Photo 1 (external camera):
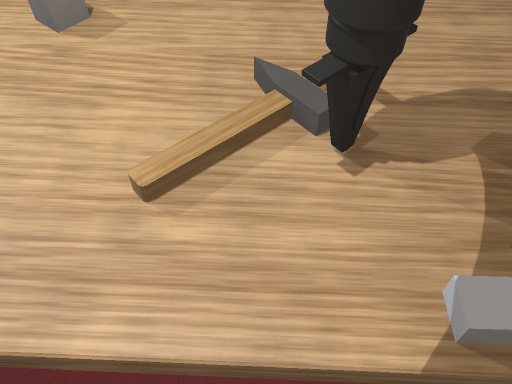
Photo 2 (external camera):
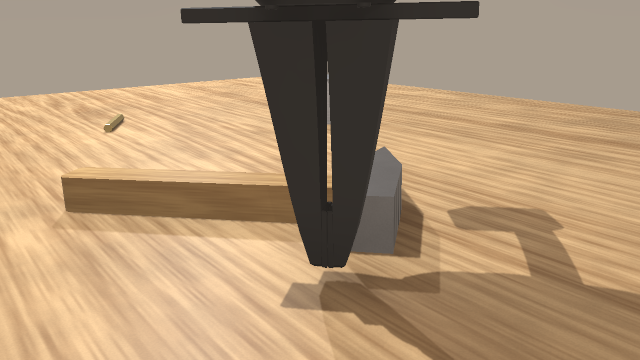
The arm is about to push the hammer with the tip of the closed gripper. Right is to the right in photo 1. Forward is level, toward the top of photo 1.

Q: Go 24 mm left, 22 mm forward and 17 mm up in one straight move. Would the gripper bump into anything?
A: Yes.
